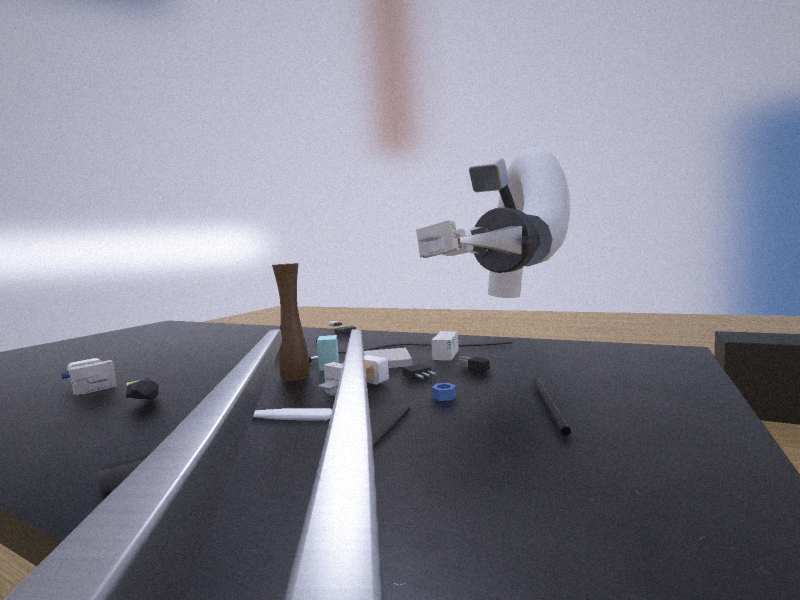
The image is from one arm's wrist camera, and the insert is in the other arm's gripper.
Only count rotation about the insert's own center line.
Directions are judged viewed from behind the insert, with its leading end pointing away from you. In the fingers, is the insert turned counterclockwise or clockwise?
clockwise
